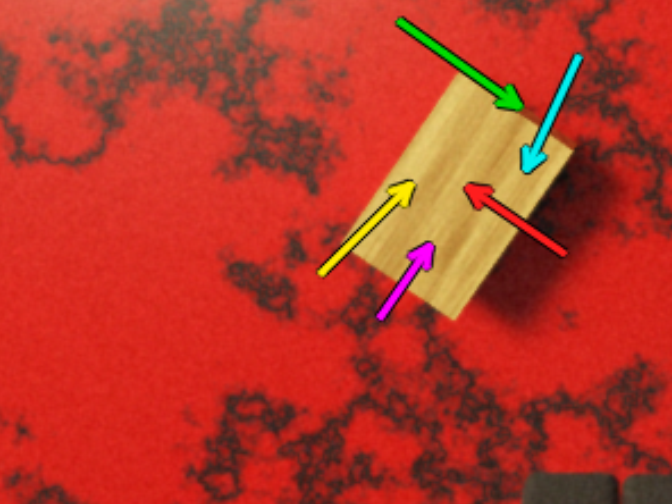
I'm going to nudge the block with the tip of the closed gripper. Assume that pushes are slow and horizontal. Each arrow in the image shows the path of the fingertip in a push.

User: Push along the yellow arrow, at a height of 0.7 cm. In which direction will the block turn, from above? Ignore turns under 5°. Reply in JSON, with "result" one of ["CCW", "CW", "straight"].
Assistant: {"result": "CW"}
